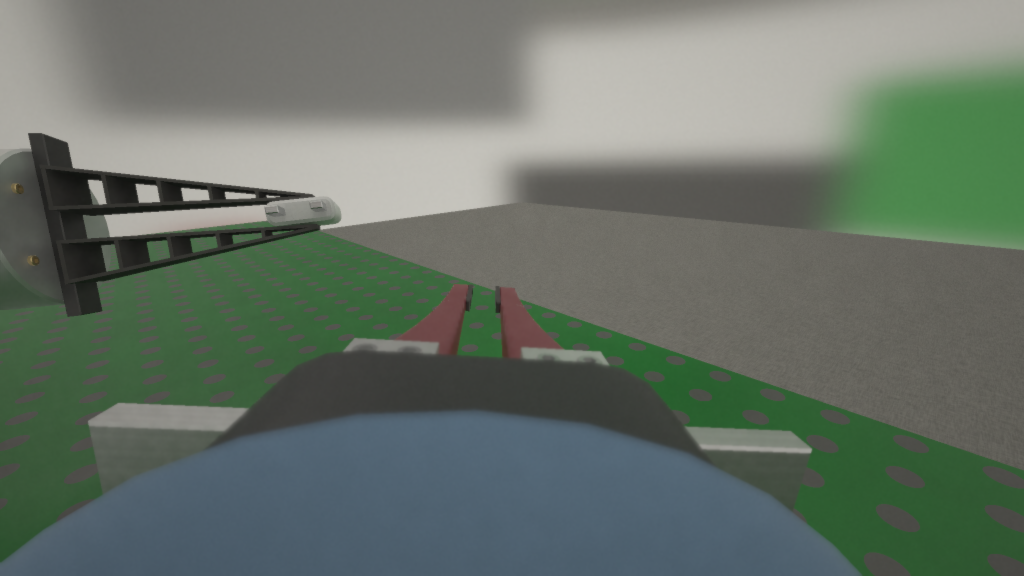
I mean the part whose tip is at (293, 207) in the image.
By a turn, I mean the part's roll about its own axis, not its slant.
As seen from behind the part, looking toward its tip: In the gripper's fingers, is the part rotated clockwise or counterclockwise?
clockwise

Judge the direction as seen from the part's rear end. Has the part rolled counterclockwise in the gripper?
no
